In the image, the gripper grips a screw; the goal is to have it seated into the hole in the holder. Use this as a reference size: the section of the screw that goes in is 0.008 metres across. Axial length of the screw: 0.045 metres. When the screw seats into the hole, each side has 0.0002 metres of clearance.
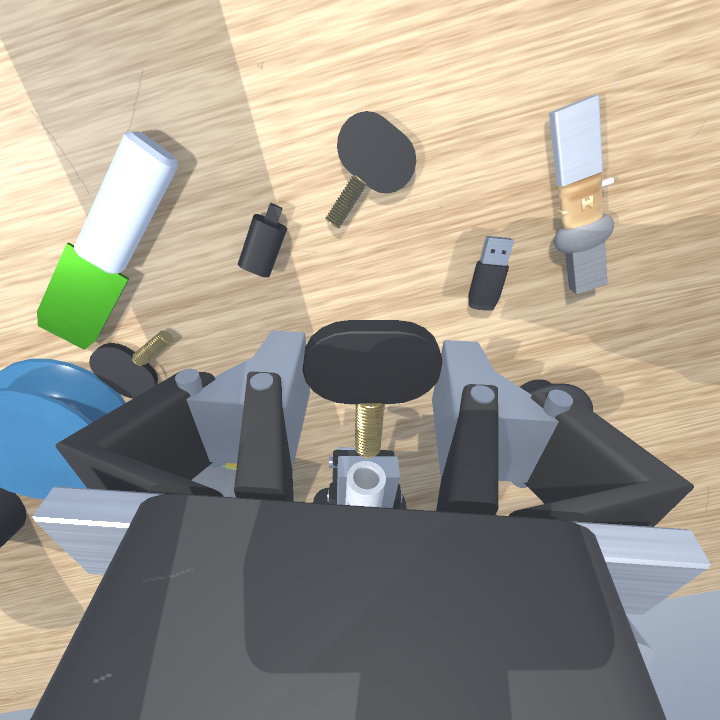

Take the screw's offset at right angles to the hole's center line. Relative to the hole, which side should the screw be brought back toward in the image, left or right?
Right

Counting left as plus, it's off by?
0.6 mm

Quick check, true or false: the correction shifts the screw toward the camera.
True

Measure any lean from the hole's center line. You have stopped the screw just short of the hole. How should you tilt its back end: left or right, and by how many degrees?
Right, 2°
